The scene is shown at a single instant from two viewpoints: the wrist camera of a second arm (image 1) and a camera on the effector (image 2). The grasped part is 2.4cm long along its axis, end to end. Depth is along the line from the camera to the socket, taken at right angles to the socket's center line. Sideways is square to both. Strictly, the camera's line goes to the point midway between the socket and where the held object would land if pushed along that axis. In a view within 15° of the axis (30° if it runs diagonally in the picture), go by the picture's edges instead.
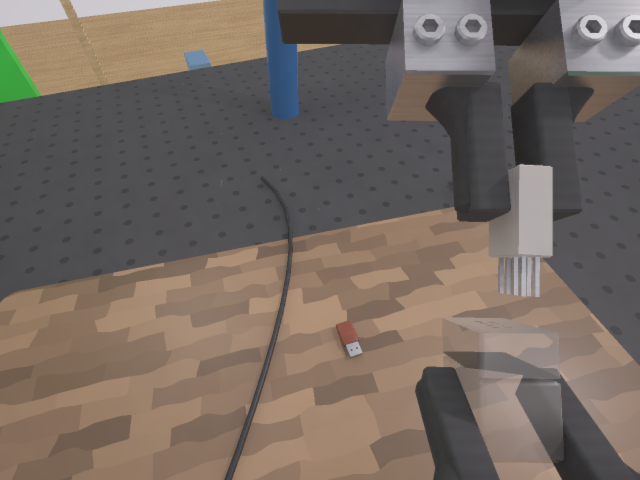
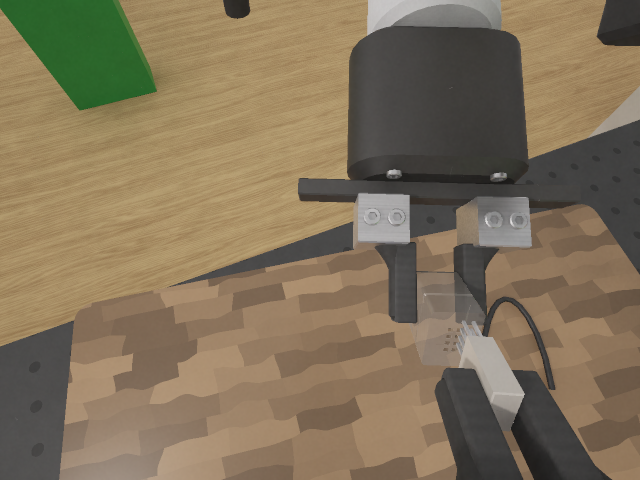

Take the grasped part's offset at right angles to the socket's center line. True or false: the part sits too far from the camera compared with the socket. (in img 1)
False

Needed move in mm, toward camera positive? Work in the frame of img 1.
-7.7 mm

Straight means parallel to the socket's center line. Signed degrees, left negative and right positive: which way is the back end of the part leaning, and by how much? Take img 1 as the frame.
+2°

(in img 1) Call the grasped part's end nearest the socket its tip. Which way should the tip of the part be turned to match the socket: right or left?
Right

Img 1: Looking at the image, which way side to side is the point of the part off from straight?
Left

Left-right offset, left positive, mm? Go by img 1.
-4.7 mm

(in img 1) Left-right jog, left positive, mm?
4.7 mm

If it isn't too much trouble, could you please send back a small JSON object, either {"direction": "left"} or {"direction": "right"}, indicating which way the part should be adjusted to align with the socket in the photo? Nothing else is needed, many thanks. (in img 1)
{"direction": "left"}
